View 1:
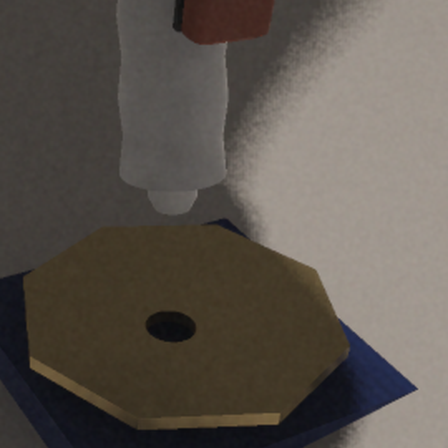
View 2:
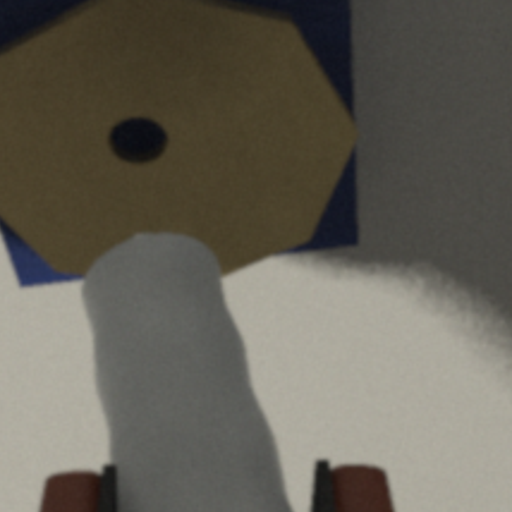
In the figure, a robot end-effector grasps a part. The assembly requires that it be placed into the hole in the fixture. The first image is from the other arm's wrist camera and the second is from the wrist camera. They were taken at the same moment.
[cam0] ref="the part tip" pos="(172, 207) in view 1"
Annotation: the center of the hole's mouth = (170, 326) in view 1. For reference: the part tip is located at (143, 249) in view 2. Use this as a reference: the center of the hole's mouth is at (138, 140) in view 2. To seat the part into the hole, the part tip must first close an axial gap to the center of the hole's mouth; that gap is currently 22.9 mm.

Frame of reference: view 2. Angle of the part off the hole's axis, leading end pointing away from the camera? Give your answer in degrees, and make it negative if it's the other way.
1
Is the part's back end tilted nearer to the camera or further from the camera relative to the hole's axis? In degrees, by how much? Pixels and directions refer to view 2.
1° nearer
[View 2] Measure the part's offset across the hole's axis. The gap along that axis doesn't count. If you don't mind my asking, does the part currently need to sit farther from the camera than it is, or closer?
farther
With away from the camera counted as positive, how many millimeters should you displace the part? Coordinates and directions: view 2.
1.3 mm
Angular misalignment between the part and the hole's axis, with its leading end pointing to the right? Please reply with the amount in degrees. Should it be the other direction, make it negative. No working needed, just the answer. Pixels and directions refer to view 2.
-10
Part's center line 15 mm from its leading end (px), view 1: (172, 114)
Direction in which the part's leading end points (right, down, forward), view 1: [0.02, 0.89, 0.46]
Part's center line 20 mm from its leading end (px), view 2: (175, 384)
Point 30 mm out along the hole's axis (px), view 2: (133, 302)
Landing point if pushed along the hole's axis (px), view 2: (145, 133)
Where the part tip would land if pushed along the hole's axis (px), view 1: (161, 324)
